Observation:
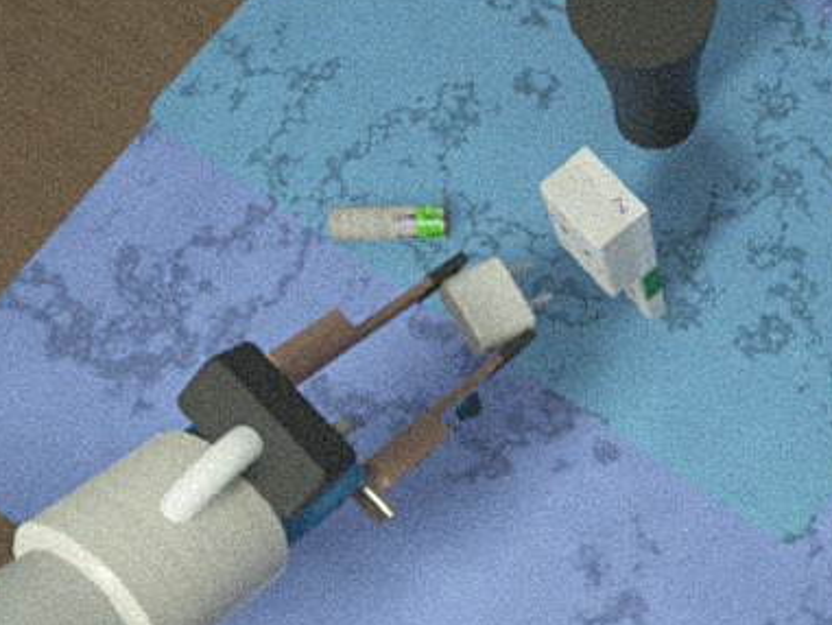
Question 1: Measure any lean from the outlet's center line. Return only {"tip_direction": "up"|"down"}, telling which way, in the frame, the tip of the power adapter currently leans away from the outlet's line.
{"tip_direction": "down"}
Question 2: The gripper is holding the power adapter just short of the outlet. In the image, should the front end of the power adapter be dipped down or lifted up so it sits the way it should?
up
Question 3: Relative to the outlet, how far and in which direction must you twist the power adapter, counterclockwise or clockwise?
Twist it 19° counterclockwise.
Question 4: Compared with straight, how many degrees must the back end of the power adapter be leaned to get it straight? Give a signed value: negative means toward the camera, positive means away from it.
+15°
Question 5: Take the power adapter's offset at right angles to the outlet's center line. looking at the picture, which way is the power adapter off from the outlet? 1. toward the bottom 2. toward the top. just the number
1
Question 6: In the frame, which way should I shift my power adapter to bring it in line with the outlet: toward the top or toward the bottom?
top
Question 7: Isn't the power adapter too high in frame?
No
